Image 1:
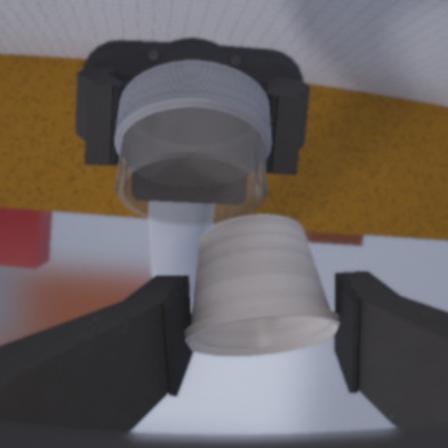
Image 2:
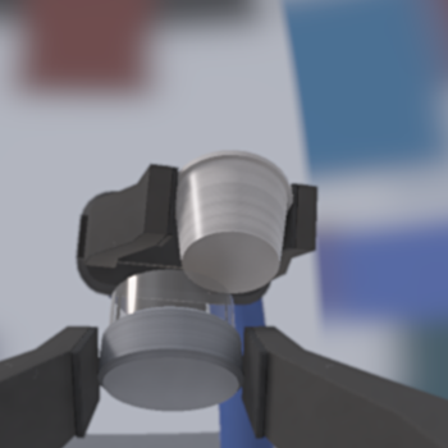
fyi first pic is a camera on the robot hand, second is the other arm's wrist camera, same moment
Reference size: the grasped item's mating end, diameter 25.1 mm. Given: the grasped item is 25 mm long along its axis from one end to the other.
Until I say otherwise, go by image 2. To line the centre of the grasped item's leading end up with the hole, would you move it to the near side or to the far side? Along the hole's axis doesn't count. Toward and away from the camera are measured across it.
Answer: far side
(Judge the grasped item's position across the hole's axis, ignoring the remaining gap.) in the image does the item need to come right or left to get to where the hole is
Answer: left
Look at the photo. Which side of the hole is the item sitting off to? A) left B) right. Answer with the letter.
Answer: B
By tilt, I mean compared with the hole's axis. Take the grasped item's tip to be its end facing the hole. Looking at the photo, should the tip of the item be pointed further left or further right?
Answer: It should be pointed further right.
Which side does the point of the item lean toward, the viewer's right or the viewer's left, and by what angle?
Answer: The viewer's left, 3.8°
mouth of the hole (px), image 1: [191, 194]
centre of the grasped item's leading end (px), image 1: [251, 238]
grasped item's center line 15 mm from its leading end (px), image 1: [258, 298]
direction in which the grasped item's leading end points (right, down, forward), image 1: [-0.11, -0.88, 0.46]
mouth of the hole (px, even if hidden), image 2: [172, 306]
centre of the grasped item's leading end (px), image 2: [230, 264]
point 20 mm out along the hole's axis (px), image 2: [173, 249]
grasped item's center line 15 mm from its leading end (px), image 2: [230, 222]
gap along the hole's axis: 4.4 mm
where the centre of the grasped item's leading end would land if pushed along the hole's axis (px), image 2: [231, 278]
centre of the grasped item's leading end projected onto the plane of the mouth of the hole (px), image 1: [251, 222]
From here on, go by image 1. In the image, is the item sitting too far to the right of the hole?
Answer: Yes
